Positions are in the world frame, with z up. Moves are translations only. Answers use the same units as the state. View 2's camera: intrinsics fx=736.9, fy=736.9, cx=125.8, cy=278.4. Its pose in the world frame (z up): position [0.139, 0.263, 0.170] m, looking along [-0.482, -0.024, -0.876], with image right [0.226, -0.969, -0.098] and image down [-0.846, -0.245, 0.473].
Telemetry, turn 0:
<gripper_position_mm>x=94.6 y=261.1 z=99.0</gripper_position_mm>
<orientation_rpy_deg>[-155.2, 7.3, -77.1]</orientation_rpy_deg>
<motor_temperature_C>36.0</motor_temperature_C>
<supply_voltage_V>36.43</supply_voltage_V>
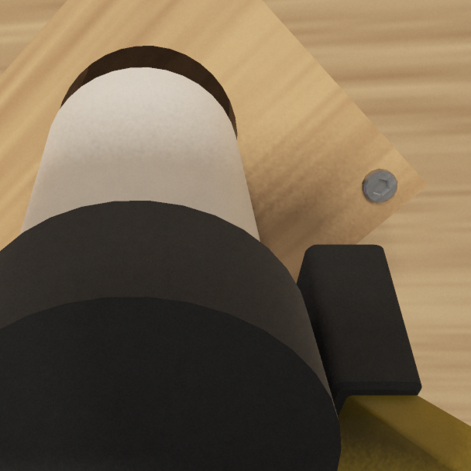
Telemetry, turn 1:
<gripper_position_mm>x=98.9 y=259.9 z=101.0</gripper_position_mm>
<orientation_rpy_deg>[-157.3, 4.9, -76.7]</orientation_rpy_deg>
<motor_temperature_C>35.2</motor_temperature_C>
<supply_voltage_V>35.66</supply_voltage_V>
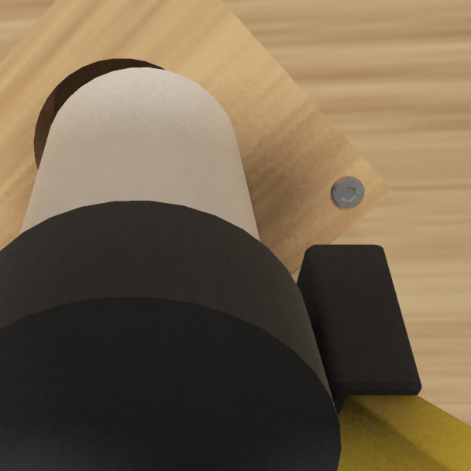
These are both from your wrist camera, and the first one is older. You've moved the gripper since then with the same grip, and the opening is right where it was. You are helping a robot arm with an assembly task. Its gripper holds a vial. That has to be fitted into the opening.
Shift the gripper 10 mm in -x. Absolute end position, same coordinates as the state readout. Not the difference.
x=88.9 y=259.9 z=101.0
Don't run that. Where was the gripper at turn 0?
x=94.6 y=261.1 z=99.0
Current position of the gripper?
x=98.9 y=259.9 z=101.0
